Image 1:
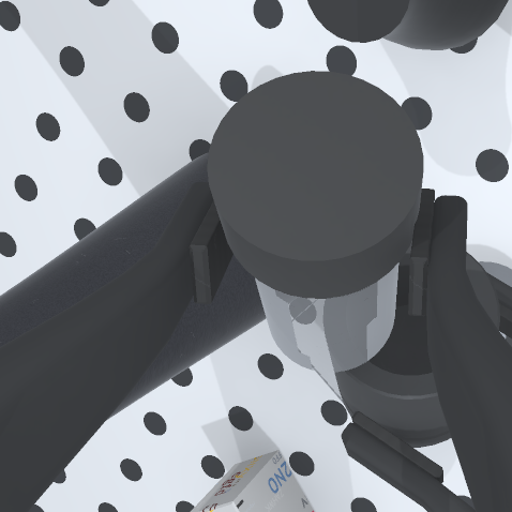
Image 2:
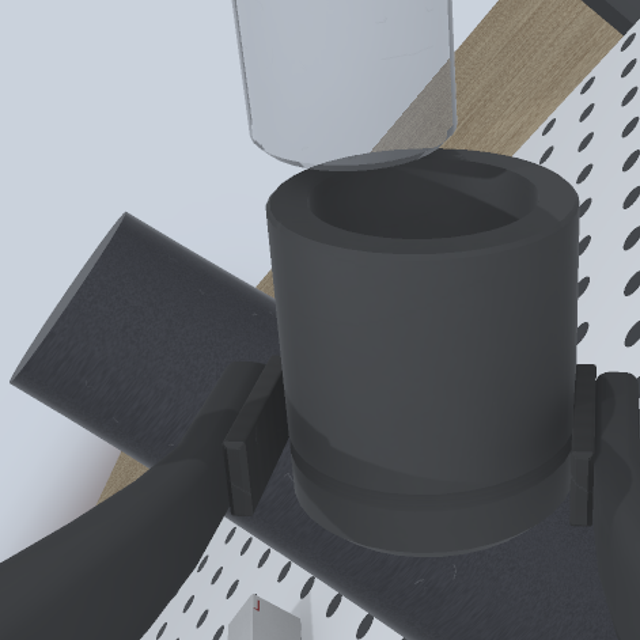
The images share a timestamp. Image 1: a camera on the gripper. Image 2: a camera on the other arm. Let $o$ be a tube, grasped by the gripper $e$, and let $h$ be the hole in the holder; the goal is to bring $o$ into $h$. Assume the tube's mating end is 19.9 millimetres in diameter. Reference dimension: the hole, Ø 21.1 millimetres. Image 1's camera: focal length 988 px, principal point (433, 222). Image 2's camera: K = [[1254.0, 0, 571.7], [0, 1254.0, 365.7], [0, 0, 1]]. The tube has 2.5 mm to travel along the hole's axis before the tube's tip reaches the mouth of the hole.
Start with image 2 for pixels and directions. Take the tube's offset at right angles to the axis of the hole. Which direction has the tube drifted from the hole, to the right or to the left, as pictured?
It has drifted to the left.

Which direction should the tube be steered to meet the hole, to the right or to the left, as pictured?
It should be steered to the right.

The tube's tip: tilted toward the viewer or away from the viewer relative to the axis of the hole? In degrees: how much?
away, 4°

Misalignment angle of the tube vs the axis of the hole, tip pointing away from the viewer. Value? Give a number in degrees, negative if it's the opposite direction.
4

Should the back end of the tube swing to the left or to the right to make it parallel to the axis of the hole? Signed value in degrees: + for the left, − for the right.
-1

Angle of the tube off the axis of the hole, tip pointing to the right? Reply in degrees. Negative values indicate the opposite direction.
1

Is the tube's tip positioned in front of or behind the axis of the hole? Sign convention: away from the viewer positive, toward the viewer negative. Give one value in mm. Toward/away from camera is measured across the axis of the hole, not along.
10.9

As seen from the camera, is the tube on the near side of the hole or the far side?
far
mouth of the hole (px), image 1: (411, 312)
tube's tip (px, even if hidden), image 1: (331, 312)
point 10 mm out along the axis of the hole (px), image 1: (410, 287)
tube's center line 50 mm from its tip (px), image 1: (316, 163)
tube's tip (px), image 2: (355, 135)
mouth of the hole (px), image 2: (424, 195)
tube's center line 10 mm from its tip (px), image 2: (346, 33)
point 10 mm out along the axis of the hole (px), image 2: (420, 87)
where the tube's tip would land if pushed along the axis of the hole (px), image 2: (356, 159)
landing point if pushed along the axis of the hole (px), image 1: (333, 318)
